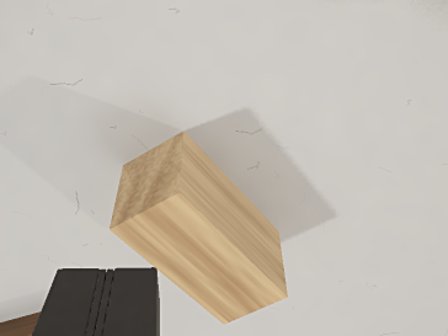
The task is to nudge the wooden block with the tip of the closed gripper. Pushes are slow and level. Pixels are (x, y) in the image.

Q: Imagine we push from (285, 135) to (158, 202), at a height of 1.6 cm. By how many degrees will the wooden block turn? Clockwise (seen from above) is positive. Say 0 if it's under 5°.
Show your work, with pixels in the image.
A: In the image, it goes mostly left.
The center of mass is at (204, 230).
The push's line passes above the center of mass.
Pushing left, above the center of mass, turns it counterclockwise.
Answer: -41
